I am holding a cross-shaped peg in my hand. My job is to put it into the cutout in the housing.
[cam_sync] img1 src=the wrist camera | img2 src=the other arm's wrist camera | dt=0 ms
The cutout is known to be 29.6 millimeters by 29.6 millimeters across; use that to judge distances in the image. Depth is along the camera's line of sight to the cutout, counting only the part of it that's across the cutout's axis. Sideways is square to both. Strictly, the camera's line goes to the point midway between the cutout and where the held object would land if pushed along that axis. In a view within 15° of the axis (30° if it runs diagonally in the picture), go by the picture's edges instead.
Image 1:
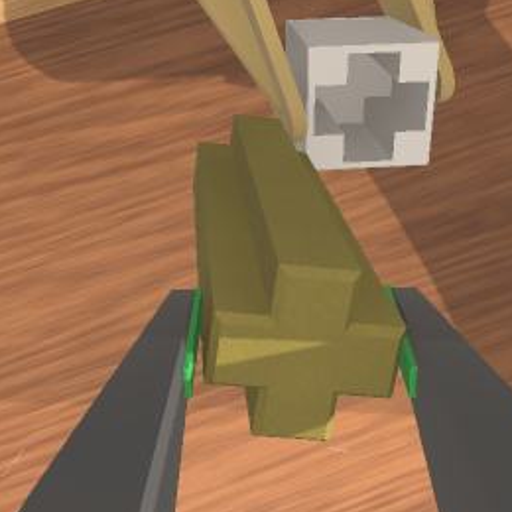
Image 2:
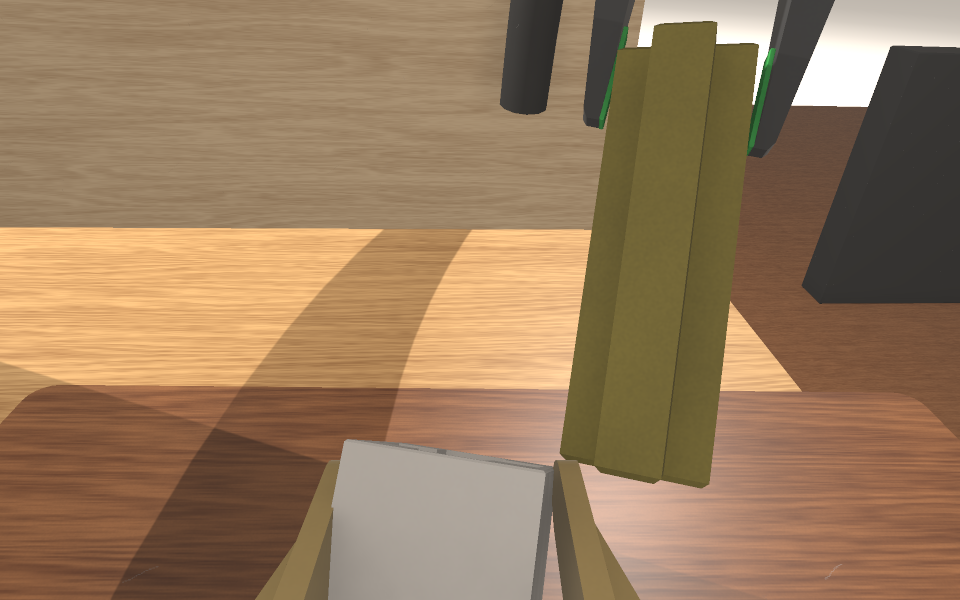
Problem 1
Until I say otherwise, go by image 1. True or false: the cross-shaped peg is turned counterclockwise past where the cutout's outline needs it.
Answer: False
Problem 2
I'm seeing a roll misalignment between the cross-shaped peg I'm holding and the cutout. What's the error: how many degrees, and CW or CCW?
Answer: 8° CW
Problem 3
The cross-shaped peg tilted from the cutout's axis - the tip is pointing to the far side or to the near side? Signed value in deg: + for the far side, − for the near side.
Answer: +6
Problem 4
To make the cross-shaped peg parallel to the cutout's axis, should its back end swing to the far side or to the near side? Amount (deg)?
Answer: Far side, 6°
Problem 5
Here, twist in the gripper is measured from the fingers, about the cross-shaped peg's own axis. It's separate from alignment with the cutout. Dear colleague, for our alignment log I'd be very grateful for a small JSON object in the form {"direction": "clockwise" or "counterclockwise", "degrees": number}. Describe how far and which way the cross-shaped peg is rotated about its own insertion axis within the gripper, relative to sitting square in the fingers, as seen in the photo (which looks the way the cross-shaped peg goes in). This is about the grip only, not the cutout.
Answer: {"direction": "clockwise", "degrees": 10}
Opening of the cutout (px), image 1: (371,108)
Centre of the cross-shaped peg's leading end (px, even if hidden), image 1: (249,167)
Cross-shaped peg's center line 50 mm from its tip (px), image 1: (272,247)
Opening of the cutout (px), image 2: (462,454)
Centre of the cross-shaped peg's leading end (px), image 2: (633,471)
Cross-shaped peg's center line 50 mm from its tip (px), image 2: (664,229)
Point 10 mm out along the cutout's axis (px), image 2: (471,400)
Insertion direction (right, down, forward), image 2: [-0.15, 0.96, -0.22]
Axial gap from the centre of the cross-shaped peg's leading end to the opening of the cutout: 0.15 cm
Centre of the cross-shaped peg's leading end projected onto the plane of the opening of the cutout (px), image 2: (632,479)
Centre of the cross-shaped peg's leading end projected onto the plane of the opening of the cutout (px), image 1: (248,164)
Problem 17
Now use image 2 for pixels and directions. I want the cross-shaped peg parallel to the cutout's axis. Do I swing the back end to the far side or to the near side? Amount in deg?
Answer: Far side, 6°
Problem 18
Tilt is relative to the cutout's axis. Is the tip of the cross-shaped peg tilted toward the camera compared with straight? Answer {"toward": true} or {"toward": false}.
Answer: {"toward": false}
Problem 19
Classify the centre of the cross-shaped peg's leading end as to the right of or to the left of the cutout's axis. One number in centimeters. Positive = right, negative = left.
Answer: +3.26
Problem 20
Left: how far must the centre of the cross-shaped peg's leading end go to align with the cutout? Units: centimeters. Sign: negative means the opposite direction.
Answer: +3.26
